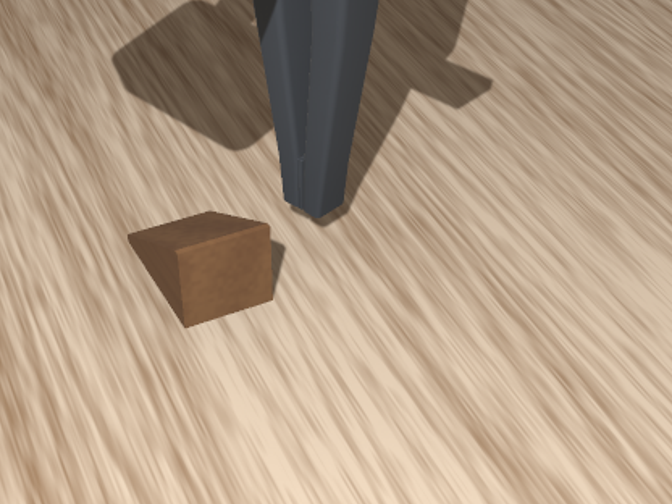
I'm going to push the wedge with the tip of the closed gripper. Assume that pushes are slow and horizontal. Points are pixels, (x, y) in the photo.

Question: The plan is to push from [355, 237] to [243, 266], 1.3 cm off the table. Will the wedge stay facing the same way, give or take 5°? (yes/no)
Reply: no

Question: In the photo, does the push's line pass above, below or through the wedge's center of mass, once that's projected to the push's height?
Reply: Below it

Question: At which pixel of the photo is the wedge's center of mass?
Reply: [204, 257]
